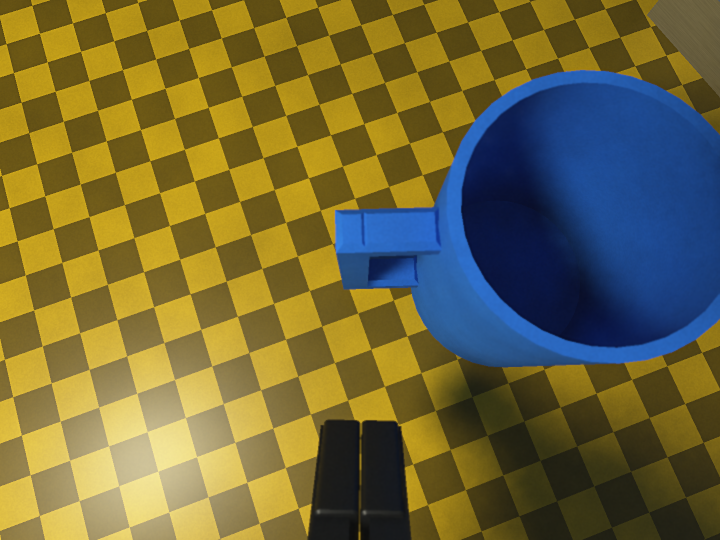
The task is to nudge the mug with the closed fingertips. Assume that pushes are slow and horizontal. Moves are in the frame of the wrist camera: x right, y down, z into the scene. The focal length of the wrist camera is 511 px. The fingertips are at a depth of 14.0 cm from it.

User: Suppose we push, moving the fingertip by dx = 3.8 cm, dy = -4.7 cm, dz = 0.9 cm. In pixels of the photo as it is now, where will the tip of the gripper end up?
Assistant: [489, 278]

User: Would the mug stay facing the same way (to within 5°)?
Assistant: Yes.
